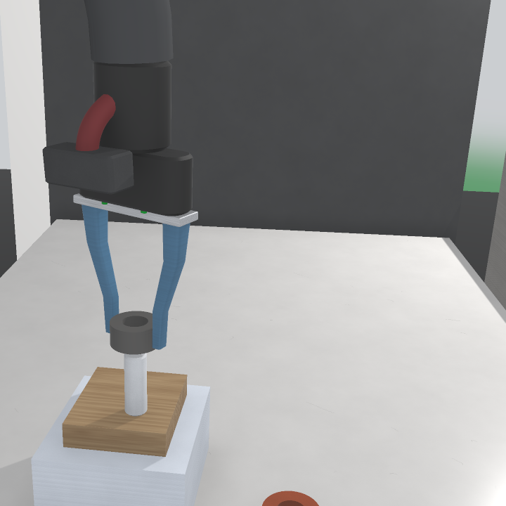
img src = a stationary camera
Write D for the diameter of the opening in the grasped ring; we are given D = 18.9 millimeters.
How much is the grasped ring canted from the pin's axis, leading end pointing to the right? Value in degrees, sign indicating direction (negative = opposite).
0
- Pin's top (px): (135, 353)
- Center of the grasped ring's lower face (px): (135, 343)
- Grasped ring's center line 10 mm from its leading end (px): (135, 330)
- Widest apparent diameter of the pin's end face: 19 px
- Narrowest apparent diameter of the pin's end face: 9 px
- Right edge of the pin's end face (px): (145, 353)
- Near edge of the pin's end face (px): (135, 358)
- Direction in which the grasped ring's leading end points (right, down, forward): [-0.04, 0.94, 0.33]
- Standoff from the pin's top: 8.1 mm
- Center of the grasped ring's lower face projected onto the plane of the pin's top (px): (135, 352)
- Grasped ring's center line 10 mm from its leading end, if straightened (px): (135, 330)
